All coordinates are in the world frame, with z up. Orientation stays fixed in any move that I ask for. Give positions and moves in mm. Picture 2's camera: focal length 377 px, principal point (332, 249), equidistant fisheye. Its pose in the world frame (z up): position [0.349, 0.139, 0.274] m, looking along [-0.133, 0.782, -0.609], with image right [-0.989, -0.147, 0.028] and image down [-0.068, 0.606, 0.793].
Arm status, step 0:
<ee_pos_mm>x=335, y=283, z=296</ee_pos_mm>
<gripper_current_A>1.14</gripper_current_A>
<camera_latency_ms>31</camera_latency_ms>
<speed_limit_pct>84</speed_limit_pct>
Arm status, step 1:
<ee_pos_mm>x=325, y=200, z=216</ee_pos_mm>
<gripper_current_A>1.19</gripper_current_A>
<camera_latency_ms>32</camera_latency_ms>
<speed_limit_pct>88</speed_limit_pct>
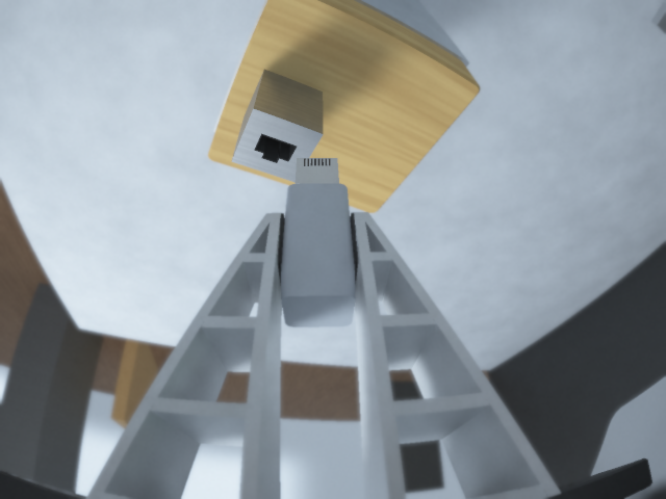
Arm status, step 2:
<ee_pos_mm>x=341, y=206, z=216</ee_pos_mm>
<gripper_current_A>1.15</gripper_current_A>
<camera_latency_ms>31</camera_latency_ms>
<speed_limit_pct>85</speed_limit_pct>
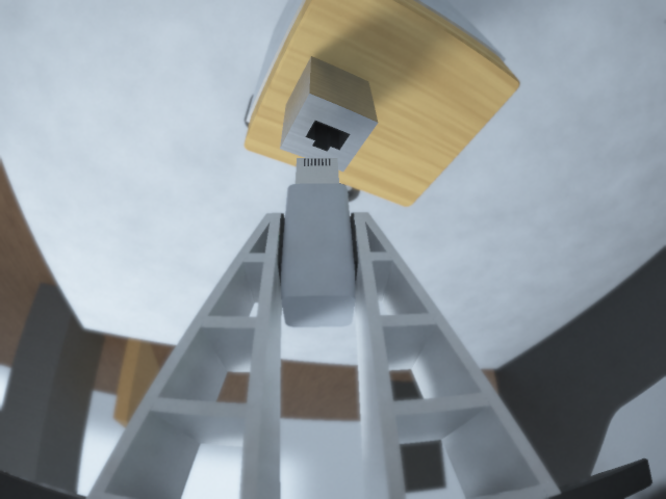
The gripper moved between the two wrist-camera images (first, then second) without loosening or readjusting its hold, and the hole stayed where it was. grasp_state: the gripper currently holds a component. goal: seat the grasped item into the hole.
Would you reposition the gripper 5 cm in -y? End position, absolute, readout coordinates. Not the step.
x=341, y=156, z=216
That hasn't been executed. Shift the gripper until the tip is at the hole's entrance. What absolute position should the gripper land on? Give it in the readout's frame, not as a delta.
x=338, y=203, z=204
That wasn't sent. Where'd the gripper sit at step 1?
x=325, y=200, z=216
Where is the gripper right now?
x=341, y=206, z=216
